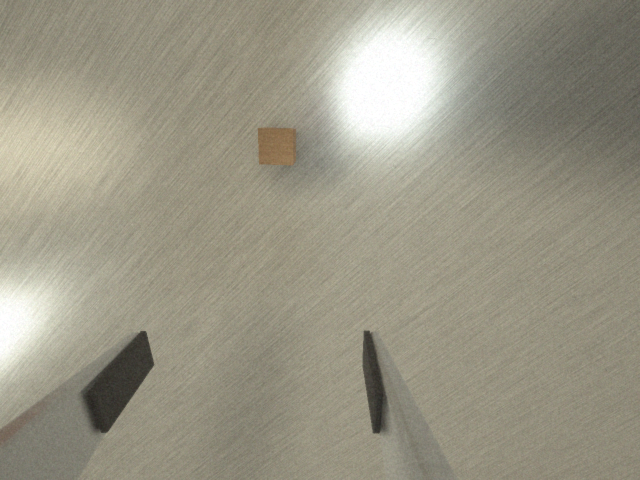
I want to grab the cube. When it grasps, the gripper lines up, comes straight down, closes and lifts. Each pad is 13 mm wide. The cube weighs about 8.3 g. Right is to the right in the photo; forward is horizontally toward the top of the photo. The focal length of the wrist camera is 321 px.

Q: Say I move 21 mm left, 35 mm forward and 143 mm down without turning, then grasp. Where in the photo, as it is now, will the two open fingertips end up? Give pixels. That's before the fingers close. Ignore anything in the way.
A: [216, 167] and [311, 166]

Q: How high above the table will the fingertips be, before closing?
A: 31 mm

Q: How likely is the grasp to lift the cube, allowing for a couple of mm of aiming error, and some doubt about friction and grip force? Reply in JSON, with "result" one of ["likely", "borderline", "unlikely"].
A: {"result": "unlikely"}
